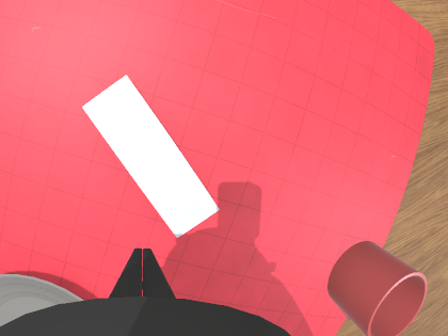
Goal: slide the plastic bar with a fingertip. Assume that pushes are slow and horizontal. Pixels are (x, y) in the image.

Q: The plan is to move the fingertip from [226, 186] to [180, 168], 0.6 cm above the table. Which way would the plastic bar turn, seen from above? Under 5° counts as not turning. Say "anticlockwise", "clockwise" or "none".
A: clockwise
